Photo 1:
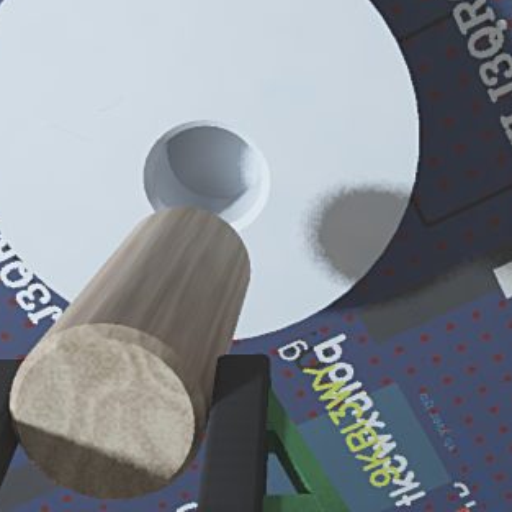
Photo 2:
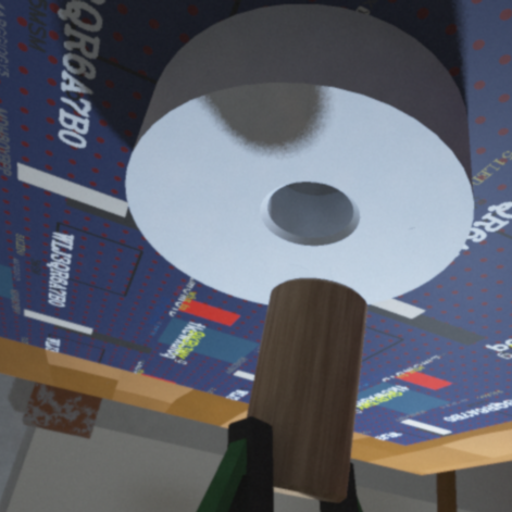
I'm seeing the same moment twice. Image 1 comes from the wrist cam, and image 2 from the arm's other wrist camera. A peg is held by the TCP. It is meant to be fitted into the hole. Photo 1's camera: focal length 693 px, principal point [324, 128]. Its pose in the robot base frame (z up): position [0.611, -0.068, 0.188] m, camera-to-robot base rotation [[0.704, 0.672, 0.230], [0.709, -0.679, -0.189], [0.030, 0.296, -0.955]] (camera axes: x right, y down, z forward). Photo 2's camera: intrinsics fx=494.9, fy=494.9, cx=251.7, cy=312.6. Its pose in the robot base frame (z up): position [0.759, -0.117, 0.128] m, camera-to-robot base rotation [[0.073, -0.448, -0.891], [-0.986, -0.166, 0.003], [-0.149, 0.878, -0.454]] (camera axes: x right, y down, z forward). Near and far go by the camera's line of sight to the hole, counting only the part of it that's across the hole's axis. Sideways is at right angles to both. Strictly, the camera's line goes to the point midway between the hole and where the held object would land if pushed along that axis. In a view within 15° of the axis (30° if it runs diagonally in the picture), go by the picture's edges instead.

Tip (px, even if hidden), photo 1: [187, 266]
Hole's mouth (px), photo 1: [206, 180]
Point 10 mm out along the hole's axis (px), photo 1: [200, 196]
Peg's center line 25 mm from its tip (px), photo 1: [155, 325]
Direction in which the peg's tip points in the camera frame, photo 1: [0.02, -0.20, 0.98]
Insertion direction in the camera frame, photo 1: [-0.03, -0.30, 0.95]
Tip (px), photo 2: [318, 297]
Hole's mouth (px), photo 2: [309, 216]
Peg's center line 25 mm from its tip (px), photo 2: [305, 386]
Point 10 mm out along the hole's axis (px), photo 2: [306, 243]
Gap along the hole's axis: 30.5 mm
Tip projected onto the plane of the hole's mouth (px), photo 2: [327, 210]
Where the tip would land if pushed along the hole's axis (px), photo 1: [207, 205]

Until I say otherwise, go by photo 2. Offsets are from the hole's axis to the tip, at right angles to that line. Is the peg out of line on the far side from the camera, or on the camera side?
On the camera side, 3.9 mm.

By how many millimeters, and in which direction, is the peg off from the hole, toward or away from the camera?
3.9 mm toward the camera

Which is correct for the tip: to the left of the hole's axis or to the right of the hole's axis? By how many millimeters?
5.3 mm right

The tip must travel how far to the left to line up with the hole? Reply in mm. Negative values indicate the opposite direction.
5.3

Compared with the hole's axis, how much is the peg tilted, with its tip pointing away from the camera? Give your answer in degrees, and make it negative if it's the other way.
-6
